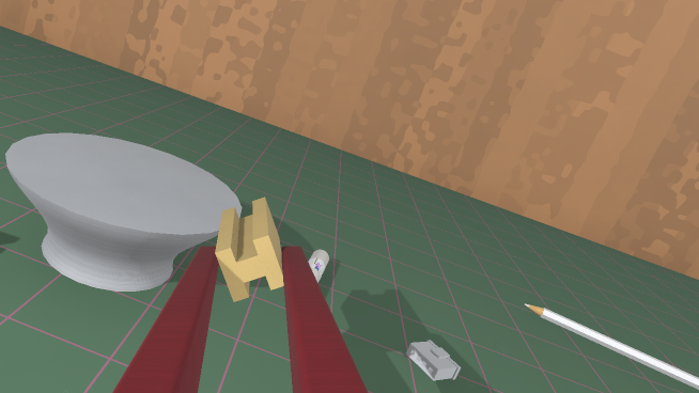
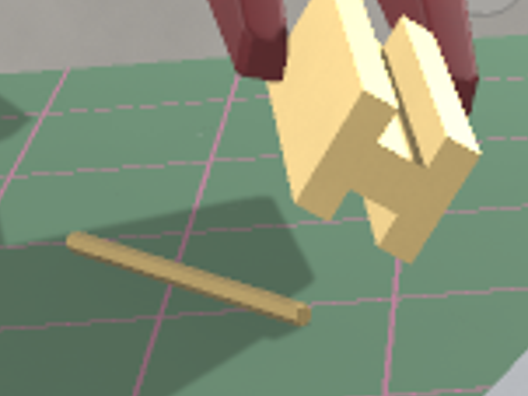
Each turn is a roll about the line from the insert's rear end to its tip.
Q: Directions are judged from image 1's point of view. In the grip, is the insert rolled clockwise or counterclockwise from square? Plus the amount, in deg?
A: counterclockwise, 19°

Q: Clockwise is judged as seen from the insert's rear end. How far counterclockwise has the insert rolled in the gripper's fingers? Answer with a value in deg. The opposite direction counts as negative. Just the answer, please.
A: +19

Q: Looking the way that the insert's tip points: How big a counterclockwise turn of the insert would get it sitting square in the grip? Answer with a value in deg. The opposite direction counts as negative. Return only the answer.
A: -19
